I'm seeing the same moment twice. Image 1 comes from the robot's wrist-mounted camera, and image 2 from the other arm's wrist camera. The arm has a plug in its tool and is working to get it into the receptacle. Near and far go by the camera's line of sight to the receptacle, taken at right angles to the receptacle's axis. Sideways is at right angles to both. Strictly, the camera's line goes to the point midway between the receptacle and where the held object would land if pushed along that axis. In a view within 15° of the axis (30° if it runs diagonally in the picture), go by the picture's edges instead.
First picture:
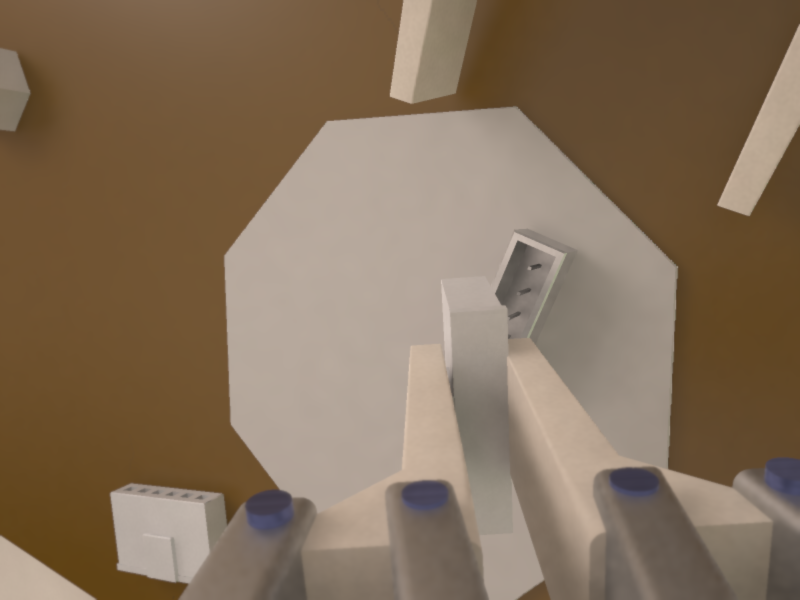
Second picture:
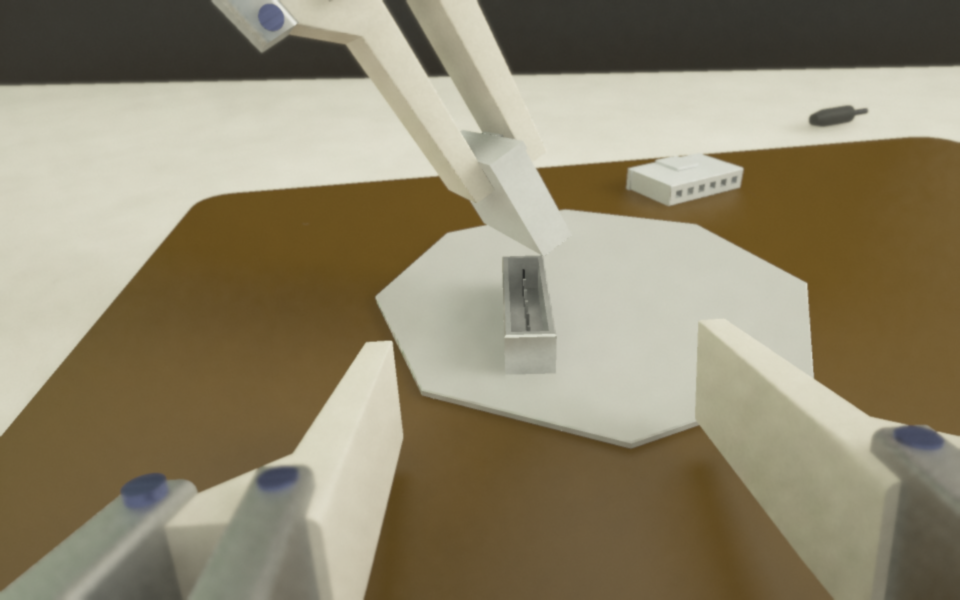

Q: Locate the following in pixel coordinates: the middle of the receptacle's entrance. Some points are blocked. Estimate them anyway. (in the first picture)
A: (500, 331)
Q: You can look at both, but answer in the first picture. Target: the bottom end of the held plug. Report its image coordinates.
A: (466, 371)
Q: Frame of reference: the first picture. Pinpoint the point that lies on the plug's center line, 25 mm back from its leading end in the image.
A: (482, 426)
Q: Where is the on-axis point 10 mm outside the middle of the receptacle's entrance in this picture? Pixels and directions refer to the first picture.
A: (485, 338)
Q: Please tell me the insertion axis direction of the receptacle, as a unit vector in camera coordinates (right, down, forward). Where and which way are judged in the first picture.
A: [0.44, -0.12, 0.89]
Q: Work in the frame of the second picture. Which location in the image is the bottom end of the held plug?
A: (523, 229)
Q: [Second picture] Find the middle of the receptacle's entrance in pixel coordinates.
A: (526, 290)
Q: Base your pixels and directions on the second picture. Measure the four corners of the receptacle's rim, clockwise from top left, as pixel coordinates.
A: (507, 258), (537, 257), (548, 331), (511, 332)
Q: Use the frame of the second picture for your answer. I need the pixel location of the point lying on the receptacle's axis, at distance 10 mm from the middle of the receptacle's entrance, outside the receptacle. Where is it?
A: (525, 256)
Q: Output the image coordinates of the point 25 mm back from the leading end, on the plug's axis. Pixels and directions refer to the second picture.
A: (475, 147)
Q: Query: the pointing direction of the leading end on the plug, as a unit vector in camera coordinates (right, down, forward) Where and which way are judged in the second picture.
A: [0.50, 0.74, 0.46]
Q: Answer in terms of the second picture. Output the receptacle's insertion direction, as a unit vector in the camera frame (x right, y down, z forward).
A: [0.05, 0.86, 0.50]
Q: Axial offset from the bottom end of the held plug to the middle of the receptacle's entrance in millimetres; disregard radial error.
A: 15 mm
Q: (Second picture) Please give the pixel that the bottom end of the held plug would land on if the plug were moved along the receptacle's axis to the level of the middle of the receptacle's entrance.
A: (524, 279)
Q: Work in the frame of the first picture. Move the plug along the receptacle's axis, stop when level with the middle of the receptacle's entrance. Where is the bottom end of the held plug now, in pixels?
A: (490, 357)
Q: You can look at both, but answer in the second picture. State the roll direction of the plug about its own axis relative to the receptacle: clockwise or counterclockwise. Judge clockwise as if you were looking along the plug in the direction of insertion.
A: counterclockwise
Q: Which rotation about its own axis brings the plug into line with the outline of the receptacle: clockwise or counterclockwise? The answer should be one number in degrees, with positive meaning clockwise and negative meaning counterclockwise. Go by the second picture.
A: 24
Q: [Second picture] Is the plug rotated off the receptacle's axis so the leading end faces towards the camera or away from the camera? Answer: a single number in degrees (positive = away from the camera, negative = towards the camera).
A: 3
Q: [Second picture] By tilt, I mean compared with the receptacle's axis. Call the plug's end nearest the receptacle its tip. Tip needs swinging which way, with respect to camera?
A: Toward the camera.
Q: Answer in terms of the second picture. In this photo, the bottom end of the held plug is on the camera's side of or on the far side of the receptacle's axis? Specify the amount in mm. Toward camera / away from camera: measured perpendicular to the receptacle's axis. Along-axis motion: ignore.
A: far side, 6 mm
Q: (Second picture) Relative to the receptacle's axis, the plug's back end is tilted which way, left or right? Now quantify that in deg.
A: left, 27°
